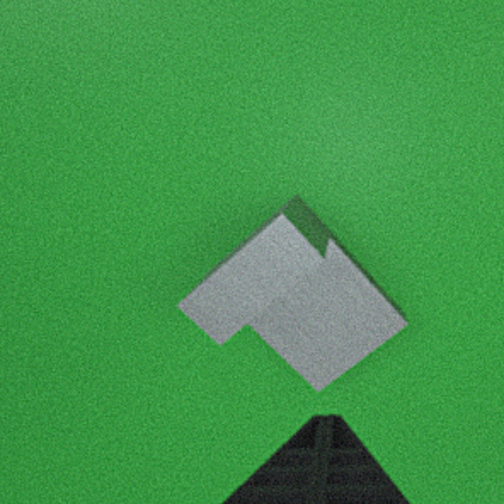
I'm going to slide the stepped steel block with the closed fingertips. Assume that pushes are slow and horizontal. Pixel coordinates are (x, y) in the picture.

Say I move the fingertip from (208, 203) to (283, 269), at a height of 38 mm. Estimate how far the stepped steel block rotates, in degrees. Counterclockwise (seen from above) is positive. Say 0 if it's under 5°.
-19
